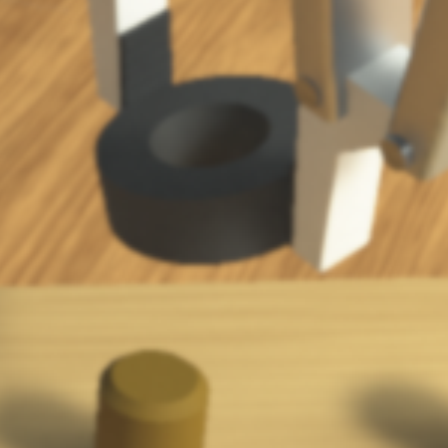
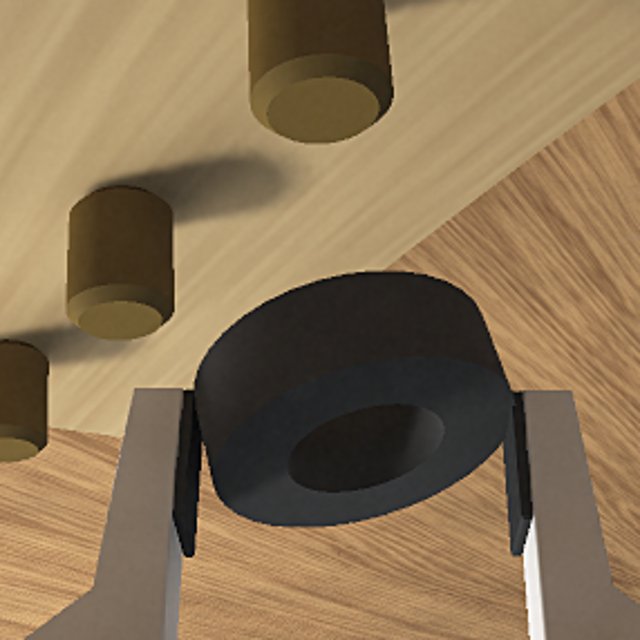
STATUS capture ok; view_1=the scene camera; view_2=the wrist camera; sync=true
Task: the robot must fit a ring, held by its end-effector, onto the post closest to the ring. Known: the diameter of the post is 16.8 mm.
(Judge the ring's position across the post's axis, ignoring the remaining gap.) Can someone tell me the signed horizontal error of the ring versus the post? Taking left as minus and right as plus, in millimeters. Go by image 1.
+7.3 mm
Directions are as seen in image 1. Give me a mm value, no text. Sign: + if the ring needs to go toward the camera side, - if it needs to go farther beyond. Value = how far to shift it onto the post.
7.4
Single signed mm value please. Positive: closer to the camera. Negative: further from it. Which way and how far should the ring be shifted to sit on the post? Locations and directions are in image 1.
7.4
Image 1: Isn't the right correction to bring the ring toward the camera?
Yes
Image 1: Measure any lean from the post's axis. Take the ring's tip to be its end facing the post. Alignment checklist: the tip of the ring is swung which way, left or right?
right
